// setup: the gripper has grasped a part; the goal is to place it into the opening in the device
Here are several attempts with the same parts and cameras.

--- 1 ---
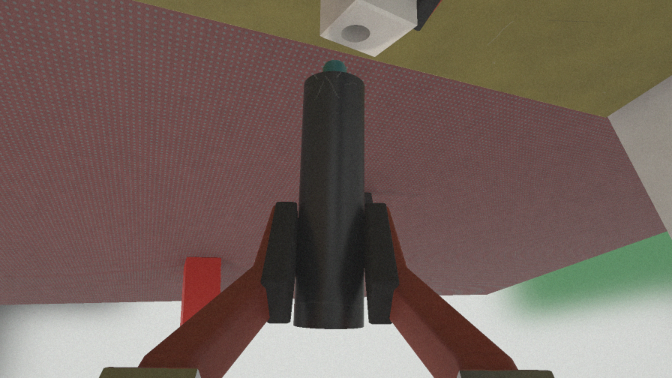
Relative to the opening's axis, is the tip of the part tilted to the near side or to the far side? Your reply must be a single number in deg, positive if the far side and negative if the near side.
1
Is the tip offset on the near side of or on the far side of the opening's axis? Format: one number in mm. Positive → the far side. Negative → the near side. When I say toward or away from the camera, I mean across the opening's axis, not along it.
8
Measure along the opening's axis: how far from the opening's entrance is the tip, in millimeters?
6 mm

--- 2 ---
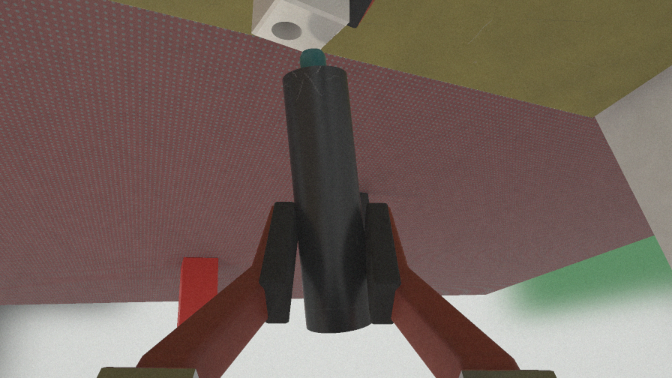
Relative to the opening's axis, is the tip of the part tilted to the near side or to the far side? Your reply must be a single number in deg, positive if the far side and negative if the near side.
-8
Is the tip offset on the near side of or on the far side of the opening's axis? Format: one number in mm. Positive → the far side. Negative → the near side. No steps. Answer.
3
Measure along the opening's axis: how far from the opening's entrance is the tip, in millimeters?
5 mm

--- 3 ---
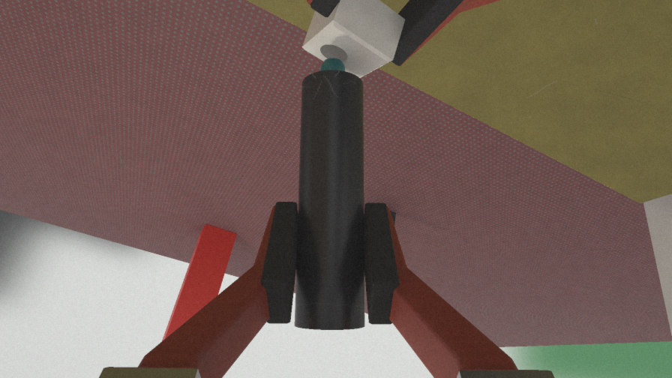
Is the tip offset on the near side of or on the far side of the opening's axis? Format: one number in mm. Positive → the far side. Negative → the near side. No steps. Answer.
4
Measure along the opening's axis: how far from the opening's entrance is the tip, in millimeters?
1 mm

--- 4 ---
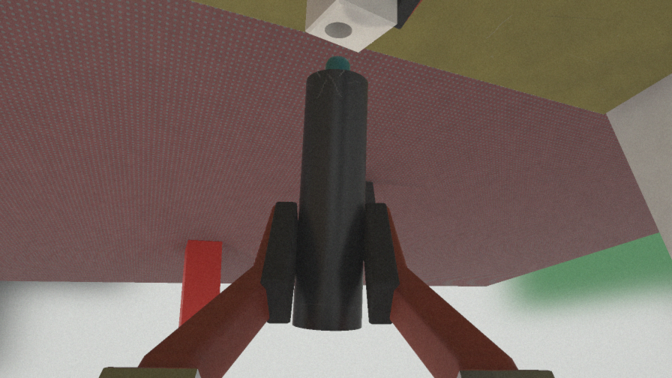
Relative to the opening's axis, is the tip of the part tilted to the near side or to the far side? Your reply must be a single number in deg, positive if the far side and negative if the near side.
0
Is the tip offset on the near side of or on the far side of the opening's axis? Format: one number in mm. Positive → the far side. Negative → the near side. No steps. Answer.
0
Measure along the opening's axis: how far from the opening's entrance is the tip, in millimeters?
11 mm

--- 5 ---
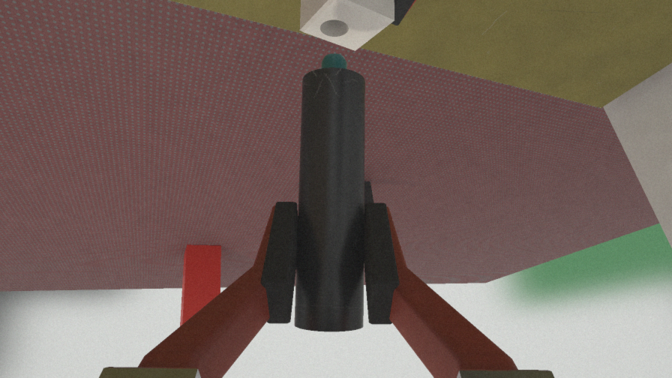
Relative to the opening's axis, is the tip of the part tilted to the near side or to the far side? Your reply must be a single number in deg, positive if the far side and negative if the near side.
-2
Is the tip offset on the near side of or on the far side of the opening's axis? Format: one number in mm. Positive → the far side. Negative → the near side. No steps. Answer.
2
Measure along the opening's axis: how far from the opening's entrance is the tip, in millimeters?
9 mm

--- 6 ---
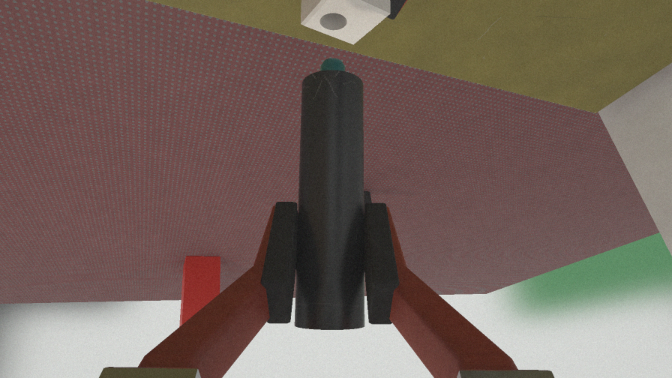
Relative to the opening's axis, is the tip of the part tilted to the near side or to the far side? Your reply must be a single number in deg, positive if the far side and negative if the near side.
0
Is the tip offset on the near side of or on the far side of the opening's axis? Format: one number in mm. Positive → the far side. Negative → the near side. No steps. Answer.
0
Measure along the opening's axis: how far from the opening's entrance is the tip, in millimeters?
16 mm

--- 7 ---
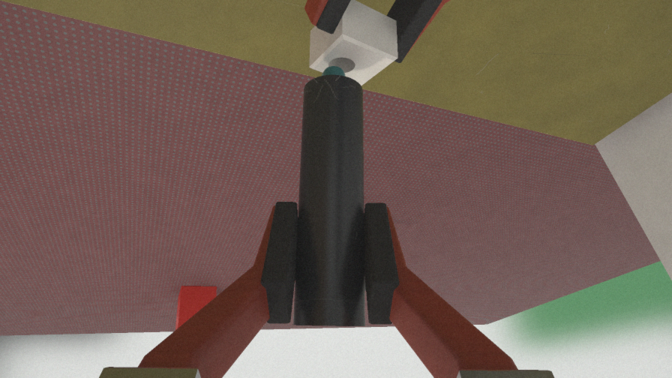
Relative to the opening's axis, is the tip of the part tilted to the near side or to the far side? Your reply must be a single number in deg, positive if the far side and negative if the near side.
2
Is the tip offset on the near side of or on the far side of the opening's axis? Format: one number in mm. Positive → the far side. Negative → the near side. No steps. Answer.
0
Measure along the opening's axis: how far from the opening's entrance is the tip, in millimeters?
2 mm

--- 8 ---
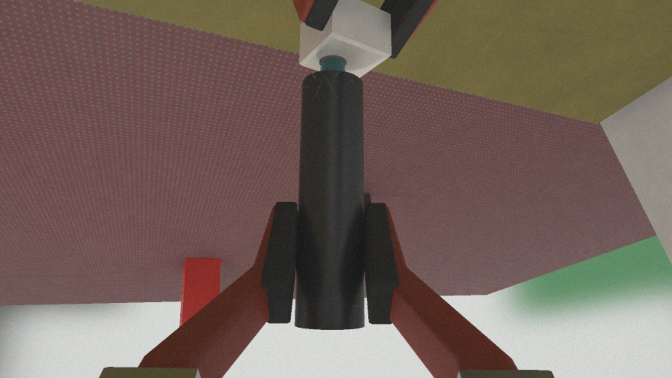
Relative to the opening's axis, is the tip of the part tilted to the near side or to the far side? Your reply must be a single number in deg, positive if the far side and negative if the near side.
0
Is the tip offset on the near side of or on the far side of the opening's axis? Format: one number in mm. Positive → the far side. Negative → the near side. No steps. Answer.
0
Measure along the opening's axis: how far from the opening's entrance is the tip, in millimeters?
0 mm
